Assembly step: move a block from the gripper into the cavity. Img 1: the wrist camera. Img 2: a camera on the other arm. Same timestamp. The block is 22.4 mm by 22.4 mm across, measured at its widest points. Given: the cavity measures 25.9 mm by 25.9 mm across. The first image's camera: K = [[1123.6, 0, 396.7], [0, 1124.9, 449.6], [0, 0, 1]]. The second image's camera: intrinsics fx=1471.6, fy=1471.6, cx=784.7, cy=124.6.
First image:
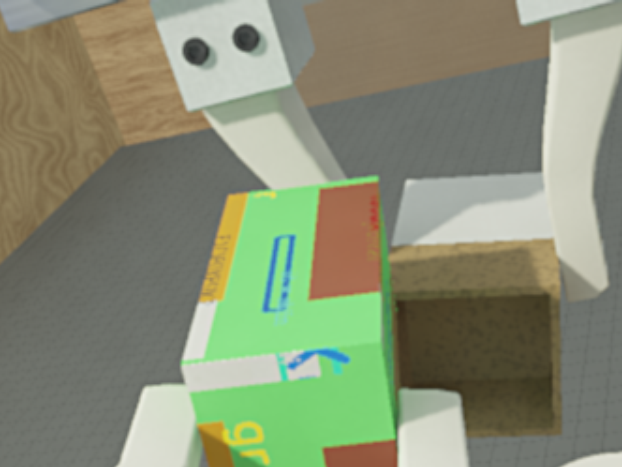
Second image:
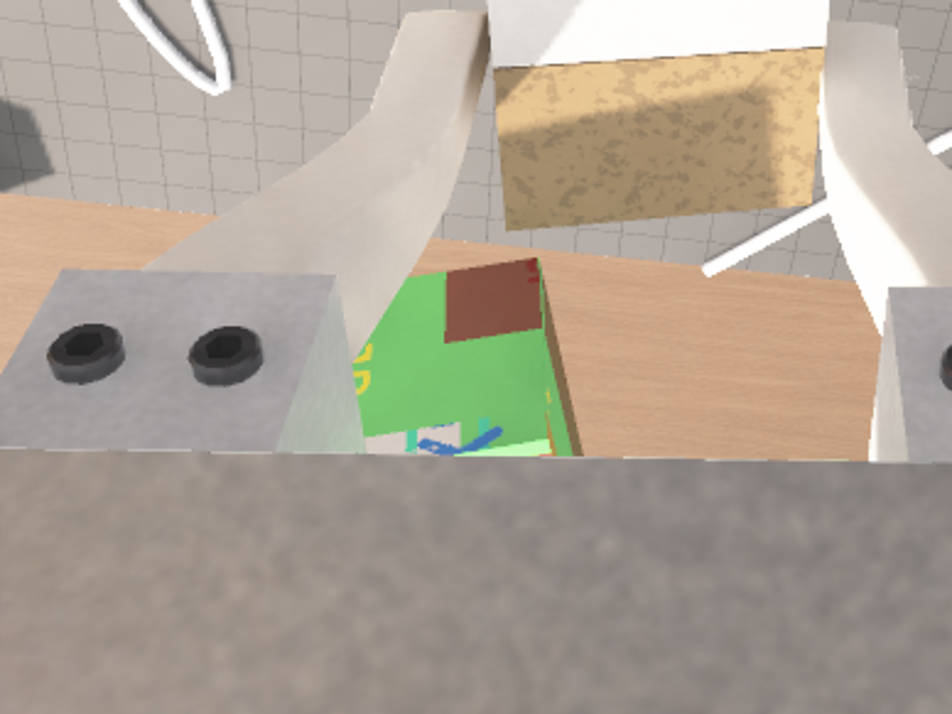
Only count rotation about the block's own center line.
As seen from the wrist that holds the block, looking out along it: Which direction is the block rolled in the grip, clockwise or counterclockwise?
Counterclockwise
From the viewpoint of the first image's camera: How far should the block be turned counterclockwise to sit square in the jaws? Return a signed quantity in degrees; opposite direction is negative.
-9
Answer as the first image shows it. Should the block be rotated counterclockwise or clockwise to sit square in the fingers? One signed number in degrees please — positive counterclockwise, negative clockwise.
-9
